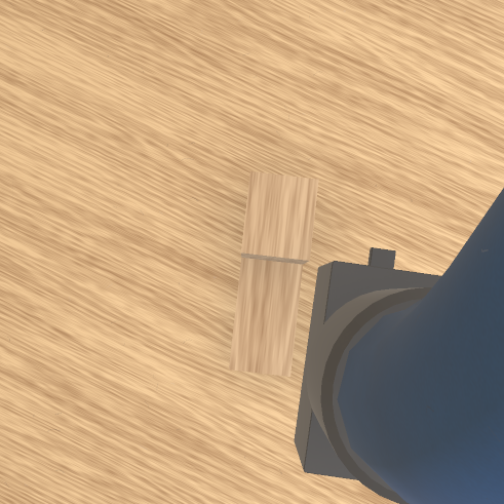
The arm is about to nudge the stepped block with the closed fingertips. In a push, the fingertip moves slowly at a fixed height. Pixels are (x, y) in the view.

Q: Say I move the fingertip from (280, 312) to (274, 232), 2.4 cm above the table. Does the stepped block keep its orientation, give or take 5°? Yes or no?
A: Yes
